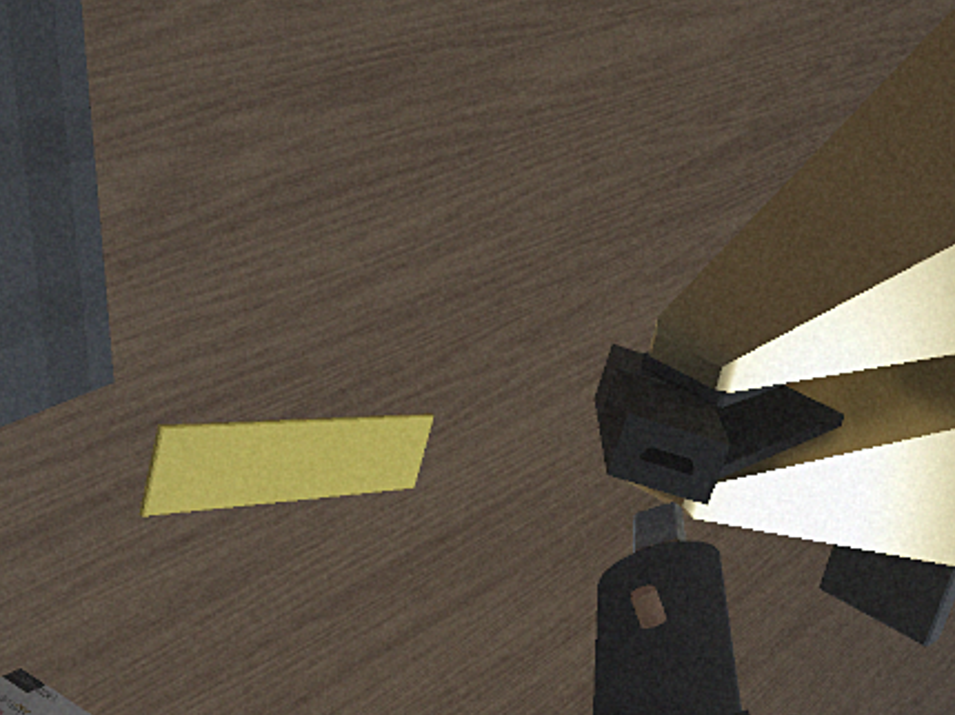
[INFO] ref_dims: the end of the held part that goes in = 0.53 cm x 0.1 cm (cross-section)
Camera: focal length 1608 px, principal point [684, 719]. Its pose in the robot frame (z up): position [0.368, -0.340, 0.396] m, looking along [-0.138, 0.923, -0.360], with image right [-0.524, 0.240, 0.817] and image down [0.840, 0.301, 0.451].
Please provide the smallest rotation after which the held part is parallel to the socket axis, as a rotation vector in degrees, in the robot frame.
[-2, -3, -1]
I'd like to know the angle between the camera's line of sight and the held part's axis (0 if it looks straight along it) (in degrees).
20 degrees
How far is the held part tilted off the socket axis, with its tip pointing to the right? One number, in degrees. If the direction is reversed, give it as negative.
4
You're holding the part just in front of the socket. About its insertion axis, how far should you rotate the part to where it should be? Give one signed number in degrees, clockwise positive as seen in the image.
+37°
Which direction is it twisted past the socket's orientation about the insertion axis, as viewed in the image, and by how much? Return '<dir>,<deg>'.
counterclockwise,37
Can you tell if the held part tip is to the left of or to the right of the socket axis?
left
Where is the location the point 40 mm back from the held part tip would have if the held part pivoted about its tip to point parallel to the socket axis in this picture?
[697, 687]
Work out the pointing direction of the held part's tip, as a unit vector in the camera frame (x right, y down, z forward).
[-0.03, -0.46, 0.89]
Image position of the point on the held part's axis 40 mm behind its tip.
[664, 689]
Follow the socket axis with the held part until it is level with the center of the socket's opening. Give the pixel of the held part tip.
[653, 499]
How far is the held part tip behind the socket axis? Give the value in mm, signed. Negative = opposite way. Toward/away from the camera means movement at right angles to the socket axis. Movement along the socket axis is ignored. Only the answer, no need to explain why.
4
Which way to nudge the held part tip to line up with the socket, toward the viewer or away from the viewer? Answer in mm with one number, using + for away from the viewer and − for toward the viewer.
-4
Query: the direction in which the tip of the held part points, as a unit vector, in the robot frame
[-0.49, 0.67, -0.55]
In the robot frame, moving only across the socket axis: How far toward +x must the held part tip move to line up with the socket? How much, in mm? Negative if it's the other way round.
-4
